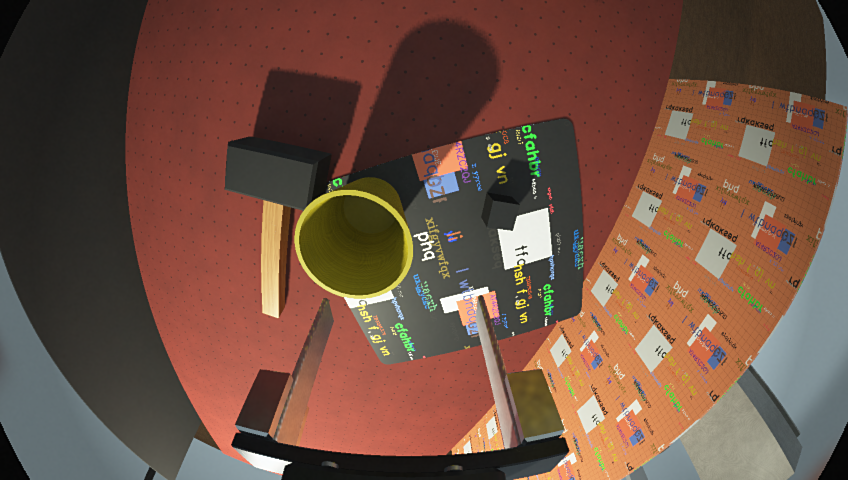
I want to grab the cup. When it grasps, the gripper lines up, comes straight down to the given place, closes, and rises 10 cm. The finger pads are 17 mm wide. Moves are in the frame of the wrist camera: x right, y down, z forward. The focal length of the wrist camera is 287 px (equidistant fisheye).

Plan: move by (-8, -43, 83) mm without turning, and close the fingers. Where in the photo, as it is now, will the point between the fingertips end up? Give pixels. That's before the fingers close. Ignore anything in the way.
(400, 228)

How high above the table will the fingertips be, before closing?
58 mm

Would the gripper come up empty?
No.

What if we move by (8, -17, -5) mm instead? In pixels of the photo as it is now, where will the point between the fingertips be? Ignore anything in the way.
(418, 278)

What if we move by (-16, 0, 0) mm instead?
(371, 309)

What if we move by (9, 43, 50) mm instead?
(421, 352)

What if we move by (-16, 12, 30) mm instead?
(379, 316)
